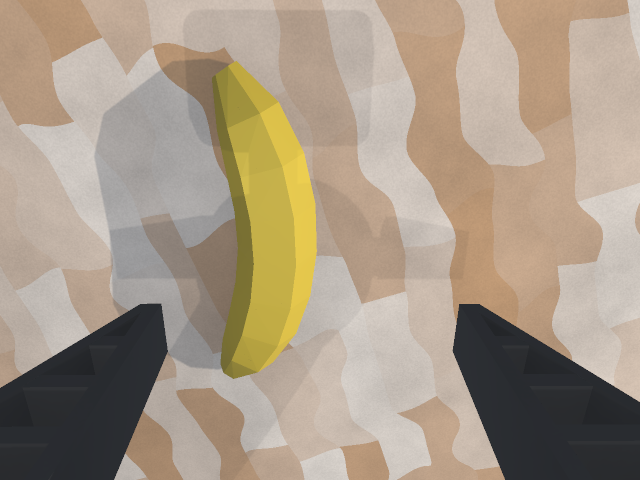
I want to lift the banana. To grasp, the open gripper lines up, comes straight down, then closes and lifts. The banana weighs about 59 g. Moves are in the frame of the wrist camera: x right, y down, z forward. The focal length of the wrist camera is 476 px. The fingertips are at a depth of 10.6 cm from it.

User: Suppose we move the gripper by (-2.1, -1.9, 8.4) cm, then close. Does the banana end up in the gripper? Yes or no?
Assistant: Yes
